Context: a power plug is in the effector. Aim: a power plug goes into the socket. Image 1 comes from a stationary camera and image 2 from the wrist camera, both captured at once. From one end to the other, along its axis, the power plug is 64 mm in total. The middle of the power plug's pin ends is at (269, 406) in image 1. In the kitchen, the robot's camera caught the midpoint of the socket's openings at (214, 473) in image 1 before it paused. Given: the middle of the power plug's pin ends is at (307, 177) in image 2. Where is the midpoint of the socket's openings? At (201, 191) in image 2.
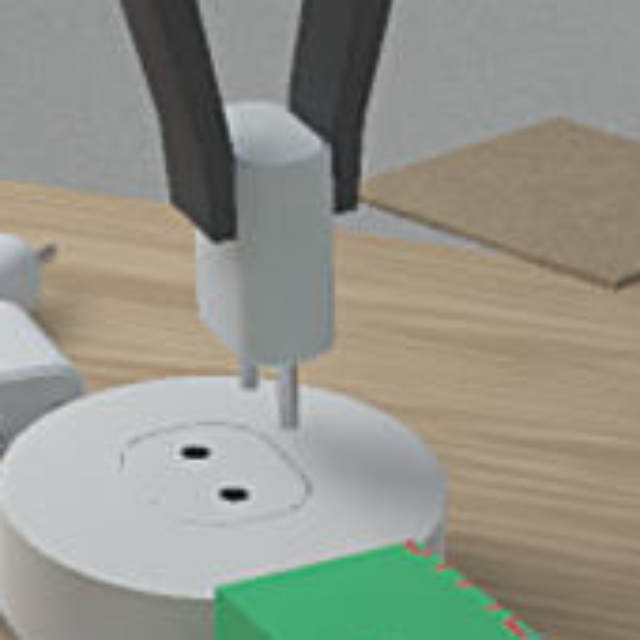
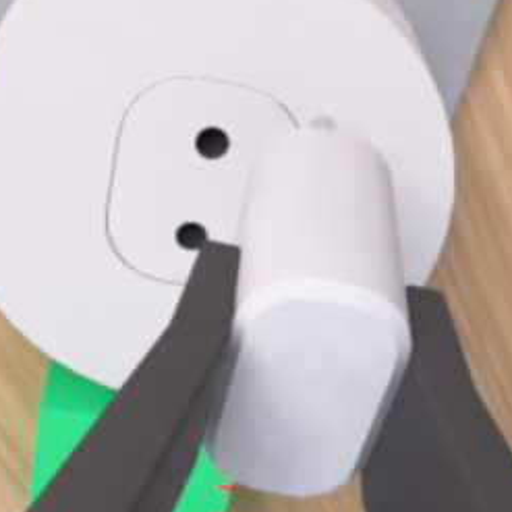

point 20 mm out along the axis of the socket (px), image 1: (217, 387)
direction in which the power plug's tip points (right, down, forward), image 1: [0.00, 0.91, 0.42]
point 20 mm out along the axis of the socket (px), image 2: (198, 246)
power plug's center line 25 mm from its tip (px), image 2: (305, 249)
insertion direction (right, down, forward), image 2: [0.05, -0.64, 0.77]
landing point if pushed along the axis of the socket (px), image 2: (305, 159)
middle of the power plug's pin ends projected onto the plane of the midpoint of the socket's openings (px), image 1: (268, 436)

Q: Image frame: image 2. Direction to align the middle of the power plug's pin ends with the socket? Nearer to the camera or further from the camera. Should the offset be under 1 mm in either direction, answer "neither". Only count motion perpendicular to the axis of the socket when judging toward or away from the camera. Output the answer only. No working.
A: further

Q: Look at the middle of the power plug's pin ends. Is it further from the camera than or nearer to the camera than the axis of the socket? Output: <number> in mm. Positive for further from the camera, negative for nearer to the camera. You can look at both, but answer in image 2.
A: -5.2

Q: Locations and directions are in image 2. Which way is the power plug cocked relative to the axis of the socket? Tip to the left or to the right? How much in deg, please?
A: right, 4°

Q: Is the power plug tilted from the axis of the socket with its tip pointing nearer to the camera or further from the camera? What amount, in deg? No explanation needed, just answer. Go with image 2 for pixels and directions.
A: further, 1°

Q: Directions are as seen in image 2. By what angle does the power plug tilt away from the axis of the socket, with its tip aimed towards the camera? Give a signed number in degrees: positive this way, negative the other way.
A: -1
